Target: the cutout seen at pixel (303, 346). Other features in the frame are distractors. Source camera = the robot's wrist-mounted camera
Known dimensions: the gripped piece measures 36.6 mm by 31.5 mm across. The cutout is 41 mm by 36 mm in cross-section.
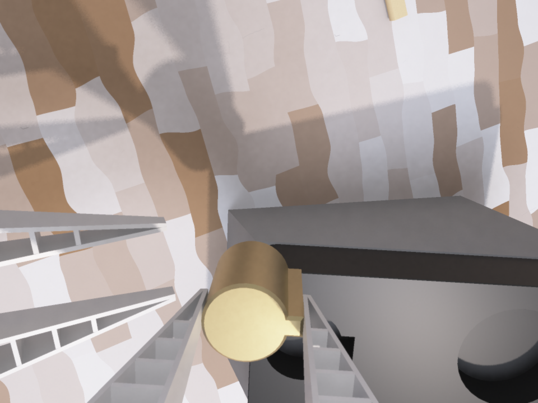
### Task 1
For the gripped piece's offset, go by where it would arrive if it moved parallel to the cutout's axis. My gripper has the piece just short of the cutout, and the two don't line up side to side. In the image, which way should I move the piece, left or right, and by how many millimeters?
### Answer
Right, 23 mm
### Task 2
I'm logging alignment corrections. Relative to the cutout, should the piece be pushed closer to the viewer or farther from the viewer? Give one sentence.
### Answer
It should be pushed farther from the viewer.
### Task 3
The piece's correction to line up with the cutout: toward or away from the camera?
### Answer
Away
